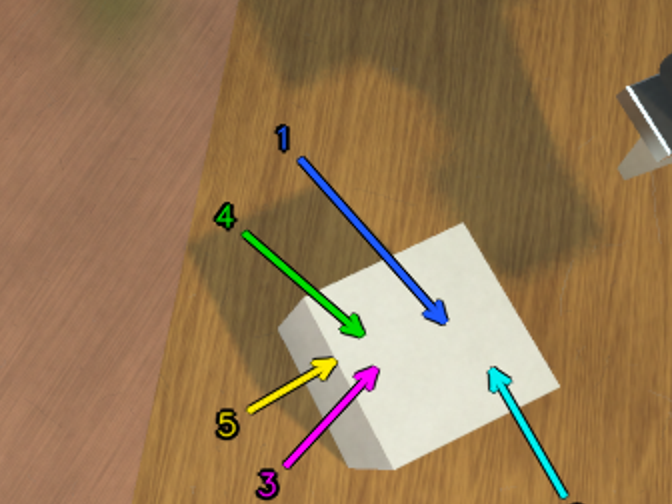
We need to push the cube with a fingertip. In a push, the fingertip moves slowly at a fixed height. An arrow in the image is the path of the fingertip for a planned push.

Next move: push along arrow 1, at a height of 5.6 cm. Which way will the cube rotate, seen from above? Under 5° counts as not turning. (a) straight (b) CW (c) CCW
b
